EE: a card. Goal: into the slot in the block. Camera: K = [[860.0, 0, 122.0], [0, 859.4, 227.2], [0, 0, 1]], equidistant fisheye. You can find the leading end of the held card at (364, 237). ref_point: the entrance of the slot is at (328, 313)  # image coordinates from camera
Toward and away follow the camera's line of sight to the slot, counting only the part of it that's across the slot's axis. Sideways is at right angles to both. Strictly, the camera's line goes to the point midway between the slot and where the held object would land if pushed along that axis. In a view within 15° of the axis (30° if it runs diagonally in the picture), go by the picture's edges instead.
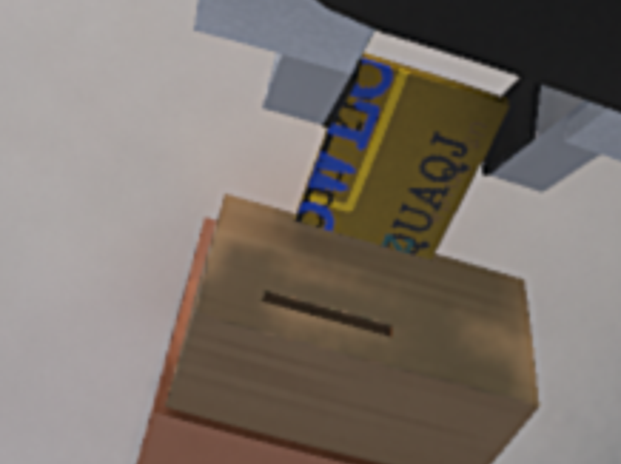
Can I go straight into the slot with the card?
Yes. It's lined up and straight, so guide it straight in.
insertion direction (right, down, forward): [-0.14, 0.72, 0.68]
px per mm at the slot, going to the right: 5.5
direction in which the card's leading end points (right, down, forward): [-0.14, 0.72, 0.68]
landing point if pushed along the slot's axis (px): (328, 313)
